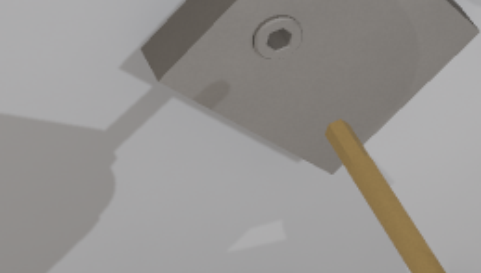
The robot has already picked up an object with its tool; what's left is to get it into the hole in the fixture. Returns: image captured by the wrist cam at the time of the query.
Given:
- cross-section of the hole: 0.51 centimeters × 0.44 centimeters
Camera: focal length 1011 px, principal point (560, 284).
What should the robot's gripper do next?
It's lined up and straight, so slide it straight in.
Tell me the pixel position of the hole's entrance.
(279, 40)
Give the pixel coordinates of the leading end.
(336, 128)
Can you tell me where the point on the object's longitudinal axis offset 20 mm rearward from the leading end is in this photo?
(385, 205)
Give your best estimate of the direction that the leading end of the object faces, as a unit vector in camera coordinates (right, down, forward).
[-0.52, -0.72, 0.46]
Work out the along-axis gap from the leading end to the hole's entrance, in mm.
25.6 mm
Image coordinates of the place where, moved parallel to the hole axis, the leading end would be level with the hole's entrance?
(279, 40)
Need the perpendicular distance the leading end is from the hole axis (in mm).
0.1 mm
